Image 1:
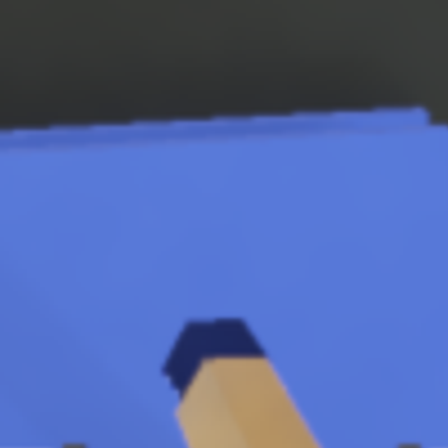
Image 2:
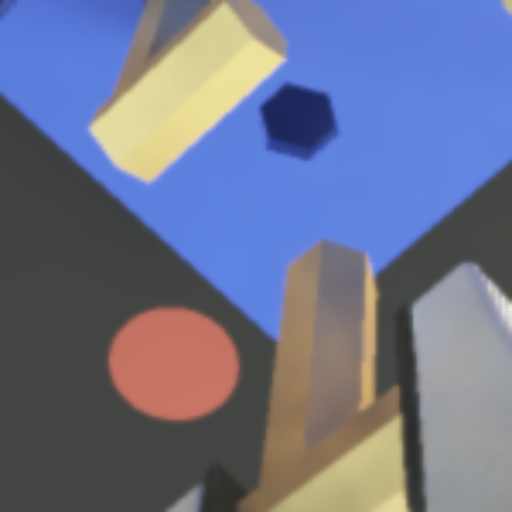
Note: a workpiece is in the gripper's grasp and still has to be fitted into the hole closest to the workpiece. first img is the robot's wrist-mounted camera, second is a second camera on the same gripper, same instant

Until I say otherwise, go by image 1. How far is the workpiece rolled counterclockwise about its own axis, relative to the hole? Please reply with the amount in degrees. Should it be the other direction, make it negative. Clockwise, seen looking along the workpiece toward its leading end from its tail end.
-2
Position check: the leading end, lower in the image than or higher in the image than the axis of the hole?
higher
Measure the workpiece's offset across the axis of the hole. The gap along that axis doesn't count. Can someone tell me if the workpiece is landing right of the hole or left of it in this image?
It's landing left of it.
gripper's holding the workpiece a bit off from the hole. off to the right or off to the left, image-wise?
to the left
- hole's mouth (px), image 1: (216, 366)
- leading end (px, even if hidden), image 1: (235, 408)
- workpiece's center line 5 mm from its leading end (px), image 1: (244, 428)
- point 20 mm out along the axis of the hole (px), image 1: (246, 433)
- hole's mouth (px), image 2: (297, 122)
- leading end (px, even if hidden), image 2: (332, 276)
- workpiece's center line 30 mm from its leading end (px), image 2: (317, 473)
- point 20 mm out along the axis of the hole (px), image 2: (287, 207)
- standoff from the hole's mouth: 29.7 mm
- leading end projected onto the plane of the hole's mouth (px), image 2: (340, 140)
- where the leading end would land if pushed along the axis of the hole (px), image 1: (191, 312)
